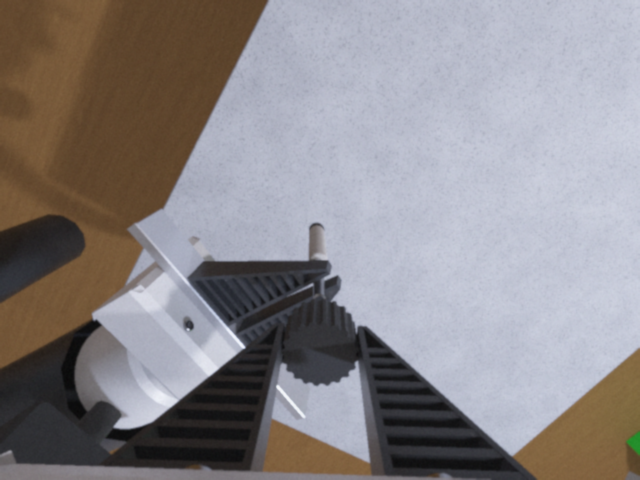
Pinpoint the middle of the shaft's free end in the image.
(319, 300)
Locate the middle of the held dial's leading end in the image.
(320, 328)
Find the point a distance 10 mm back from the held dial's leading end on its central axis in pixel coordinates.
(320, 346)
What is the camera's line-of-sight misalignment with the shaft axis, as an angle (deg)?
30°
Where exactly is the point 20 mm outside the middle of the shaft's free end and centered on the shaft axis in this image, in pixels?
(320, 329)
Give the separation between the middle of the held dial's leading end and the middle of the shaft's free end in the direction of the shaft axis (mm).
17 mm
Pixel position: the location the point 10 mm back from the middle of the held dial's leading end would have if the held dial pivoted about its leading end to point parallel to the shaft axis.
(321, 346)
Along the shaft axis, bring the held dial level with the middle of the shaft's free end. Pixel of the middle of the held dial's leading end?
(319, 303)
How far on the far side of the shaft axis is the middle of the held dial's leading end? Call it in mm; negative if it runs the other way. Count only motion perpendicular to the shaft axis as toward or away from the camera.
2
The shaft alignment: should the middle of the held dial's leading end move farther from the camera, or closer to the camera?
closer
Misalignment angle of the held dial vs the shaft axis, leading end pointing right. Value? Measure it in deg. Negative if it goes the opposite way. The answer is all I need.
2
